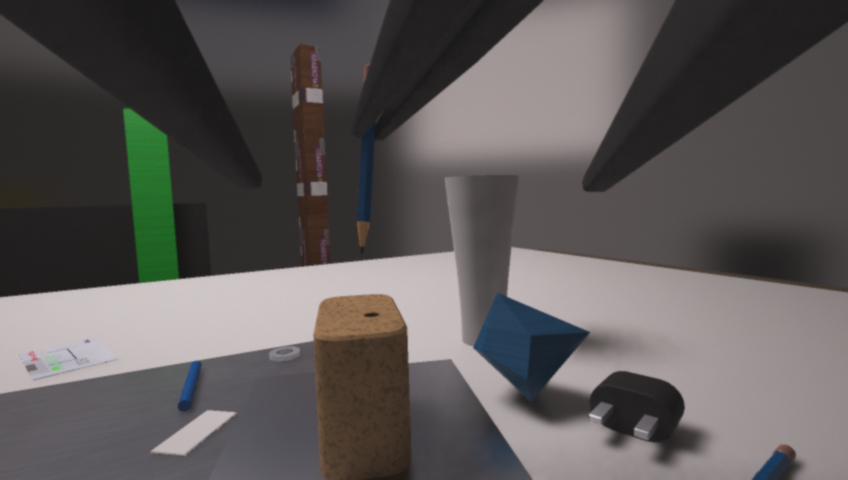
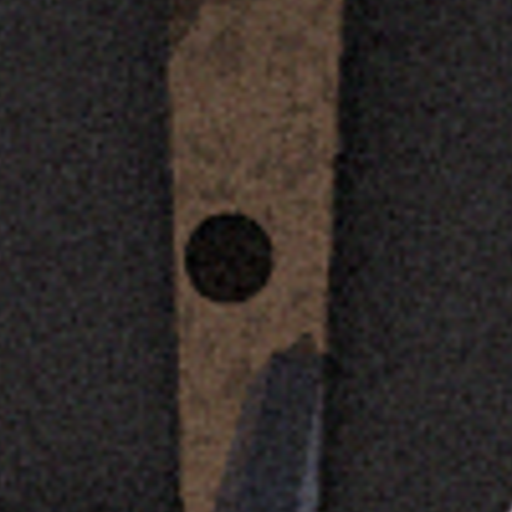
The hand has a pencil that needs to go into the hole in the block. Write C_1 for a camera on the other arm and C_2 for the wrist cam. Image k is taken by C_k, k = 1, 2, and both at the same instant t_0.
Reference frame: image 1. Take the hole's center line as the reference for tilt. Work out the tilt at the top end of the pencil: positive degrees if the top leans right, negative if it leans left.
+5°

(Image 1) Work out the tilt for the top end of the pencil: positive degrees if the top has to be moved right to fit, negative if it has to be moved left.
-5°

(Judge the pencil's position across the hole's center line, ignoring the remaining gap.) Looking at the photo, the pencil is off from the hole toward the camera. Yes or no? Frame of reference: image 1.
Yes

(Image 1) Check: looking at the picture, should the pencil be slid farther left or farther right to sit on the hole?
Farther right

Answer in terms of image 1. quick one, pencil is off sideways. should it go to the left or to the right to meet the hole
to the right

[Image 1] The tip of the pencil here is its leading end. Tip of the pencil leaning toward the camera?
Yes

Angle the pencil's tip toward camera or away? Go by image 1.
away
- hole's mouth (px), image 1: (371, 314)
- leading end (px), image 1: (361, 254)
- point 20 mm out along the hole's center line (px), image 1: (370, 275)
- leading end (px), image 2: (307, 337)
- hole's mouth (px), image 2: (228, 259)
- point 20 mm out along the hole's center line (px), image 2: (241, 308)
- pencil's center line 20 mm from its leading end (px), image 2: (291, 411)
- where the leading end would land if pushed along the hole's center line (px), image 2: (279, 257)
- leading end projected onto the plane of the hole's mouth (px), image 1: (364, 316)
